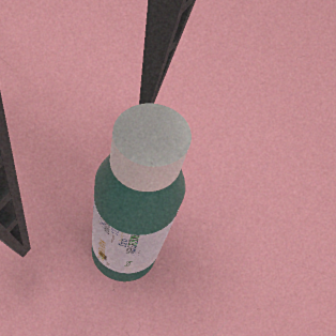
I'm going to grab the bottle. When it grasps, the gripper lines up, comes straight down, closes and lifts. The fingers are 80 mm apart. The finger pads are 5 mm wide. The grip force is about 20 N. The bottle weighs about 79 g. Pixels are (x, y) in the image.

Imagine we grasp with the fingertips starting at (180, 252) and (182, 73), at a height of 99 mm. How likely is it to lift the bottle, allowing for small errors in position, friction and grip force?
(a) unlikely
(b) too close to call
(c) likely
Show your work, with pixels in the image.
Way in: clear.
The fingers overlap it by 8 mm from their tips.
They meet a corner or a slope.
That's too steep for friction to hold.
Answer: a
